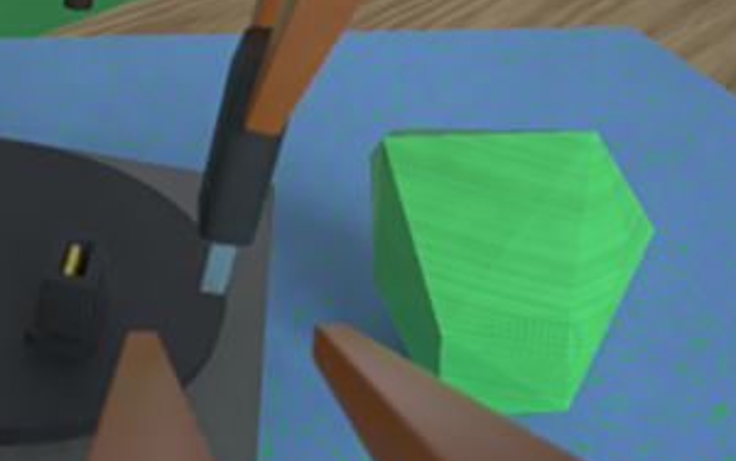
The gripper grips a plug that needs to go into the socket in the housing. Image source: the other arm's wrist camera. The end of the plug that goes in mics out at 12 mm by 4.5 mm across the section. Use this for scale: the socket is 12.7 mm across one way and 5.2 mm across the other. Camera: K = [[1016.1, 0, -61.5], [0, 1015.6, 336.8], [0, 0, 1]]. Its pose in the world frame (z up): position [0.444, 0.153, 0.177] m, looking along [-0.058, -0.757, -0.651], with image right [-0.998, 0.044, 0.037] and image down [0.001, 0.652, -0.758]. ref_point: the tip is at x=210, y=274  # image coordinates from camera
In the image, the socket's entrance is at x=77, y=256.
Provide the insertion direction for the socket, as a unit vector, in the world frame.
[0.00, 0.00, -1.00]
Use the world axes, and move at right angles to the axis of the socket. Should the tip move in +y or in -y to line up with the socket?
-y
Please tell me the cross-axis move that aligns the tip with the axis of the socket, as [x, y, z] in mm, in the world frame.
[23.6, -10.6, 0.0]
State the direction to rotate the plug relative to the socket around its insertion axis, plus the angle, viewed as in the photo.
clockwise, 6°
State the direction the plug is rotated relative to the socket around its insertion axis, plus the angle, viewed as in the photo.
counterclockwise, 6°
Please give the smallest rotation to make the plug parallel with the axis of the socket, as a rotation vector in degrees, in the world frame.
[0, 0, 0]
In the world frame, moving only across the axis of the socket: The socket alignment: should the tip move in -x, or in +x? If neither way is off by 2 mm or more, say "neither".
+x
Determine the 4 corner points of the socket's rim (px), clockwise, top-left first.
x=70, y=237, x=95, y=241, x=84, y=277, x=58, y=272
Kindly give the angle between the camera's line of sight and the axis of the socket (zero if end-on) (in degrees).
55
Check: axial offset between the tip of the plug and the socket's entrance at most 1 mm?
No
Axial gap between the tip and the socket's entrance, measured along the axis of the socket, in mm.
3.7 mm
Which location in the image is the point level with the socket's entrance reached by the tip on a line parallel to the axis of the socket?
x=206, y=289
